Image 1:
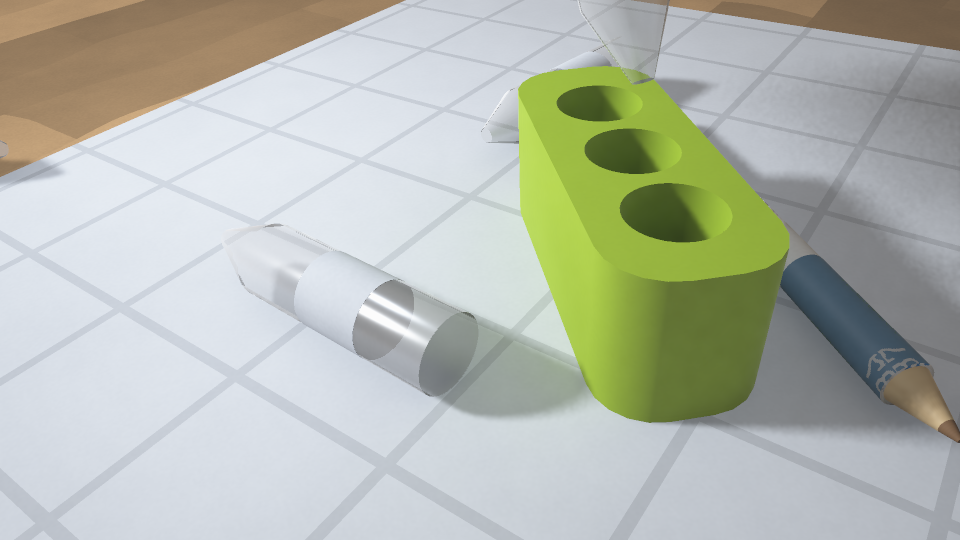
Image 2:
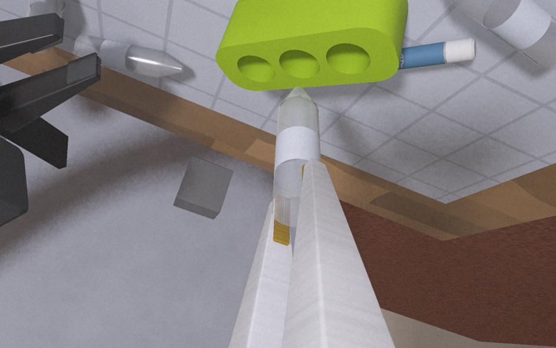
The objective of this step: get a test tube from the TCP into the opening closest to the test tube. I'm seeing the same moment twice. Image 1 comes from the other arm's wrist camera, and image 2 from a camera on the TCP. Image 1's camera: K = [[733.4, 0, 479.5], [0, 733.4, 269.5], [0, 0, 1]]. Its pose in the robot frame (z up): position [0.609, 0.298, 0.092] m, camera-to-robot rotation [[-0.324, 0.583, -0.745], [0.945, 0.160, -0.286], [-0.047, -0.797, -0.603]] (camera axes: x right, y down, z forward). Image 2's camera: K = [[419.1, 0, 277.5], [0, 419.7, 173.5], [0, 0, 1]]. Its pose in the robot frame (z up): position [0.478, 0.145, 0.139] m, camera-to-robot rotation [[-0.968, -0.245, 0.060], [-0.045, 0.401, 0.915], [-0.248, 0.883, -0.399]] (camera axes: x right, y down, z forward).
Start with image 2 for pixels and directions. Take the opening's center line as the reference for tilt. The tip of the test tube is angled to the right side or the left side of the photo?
It is angled to the left side.
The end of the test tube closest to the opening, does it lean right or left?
It leans left.
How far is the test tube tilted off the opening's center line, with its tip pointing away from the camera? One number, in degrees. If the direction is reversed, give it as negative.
20
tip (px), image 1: [643, 81]
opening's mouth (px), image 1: [632, 150]
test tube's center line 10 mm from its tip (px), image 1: [630, 22]
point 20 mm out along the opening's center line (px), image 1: [642, 39]
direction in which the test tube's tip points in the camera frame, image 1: [0.28, 0.90, 0.33]
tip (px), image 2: [298, 90]
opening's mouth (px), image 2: [299, 64]
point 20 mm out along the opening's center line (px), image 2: [287, 104]
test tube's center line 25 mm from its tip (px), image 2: [297, 132]
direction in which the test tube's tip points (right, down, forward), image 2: [0.04, -0.74, 0.67]
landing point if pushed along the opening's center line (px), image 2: [305, 66]
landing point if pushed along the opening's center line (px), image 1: [637, 144]
